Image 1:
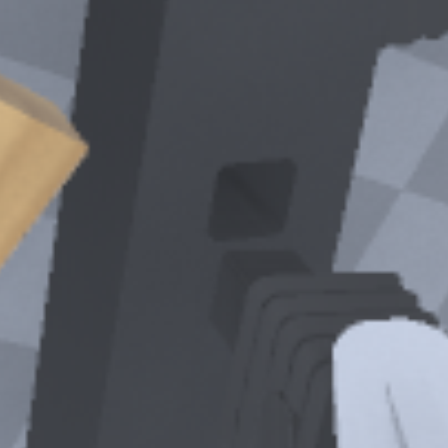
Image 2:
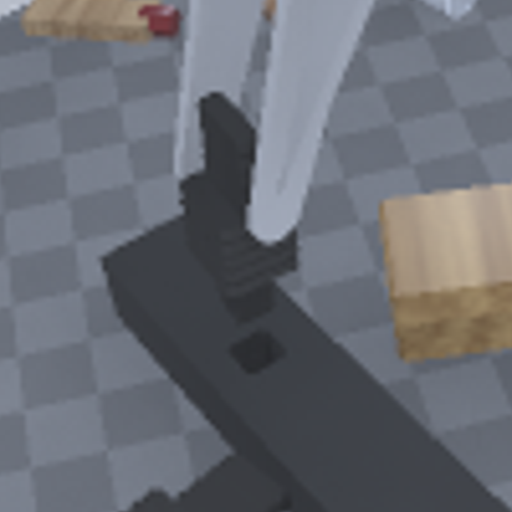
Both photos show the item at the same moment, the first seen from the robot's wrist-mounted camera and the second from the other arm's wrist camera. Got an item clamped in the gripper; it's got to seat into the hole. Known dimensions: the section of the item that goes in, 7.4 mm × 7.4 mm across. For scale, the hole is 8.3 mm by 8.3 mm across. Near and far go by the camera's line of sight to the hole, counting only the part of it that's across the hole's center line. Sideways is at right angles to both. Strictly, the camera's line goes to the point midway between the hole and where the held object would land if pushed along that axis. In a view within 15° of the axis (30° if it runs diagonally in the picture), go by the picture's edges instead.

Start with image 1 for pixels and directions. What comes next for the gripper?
Tilt the item's tail end 4° farther from the camera, pivoting on its tip. Turn it 3° counterclockwise, as seen from its tail end. Move the item 4.9 mm right and 2.1 mm closer to the camera. Then guide it straight in.
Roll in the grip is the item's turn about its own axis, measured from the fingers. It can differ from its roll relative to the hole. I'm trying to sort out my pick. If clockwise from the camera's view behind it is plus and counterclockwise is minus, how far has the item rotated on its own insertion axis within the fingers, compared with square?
10°
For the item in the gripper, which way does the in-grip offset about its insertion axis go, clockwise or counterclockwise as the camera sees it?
clockwise
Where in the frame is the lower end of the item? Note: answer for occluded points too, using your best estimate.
(251, 284)
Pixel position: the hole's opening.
(252, 200)
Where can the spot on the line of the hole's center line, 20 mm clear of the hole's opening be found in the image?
(358, 323)
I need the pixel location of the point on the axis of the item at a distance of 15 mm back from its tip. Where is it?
(322, 377)
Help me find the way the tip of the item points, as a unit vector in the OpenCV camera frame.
[-0.35, -0.38, 0.86]
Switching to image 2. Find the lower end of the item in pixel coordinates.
(247, 305)
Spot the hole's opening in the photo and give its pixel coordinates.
(257, 351)
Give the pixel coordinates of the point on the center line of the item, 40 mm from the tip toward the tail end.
(229, 126)
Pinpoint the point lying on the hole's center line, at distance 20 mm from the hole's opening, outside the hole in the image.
(239, 269)
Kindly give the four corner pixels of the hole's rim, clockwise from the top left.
(225, 349), (264, 326), (290, 353), (250, 376)
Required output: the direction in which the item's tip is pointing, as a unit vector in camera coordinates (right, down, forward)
[-0.03, 0.78, 0.62]
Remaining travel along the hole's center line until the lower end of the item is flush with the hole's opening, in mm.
6.2 mm
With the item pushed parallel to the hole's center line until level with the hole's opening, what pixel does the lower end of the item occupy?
(253, 329)
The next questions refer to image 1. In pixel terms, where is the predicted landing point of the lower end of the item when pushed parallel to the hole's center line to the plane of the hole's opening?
(221, 247)
